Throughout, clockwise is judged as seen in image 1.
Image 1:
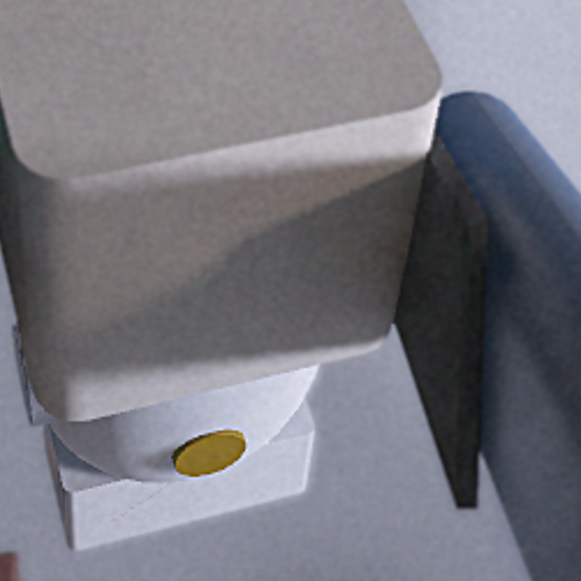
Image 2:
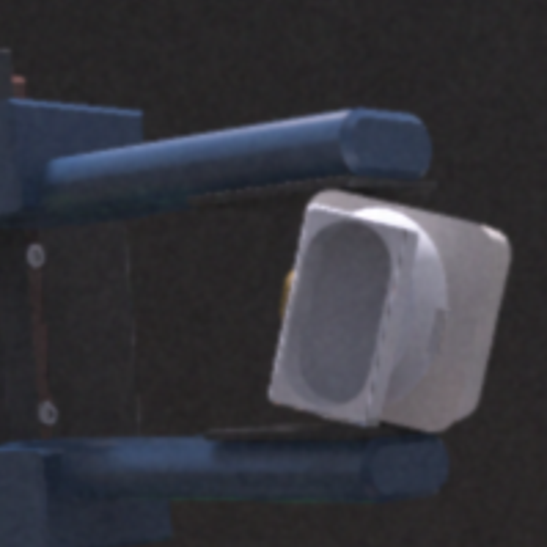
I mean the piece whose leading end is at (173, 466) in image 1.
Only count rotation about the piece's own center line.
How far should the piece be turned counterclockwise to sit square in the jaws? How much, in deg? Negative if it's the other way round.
-16

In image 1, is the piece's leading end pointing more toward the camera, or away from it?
away
